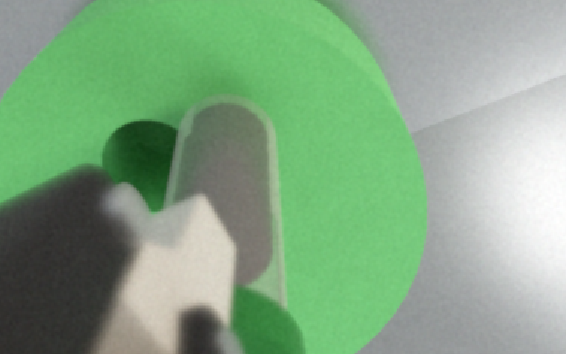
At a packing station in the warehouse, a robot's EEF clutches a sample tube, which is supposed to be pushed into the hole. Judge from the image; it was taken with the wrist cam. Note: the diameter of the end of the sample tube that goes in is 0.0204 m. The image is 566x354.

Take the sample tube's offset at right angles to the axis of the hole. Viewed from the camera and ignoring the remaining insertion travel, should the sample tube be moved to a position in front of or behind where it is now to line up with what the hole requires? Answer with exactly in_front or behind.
behind
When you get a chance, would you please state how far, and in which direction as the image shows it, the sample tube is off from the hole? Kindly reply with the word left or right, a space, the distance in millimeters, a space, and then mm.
right 14.2 mm
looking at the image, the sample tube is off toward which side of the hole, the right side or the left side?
the right side
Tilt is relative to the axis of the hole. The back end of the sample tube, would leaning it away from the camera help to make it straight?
No
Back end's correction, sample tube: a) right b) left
b
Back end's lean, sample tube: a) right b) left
a
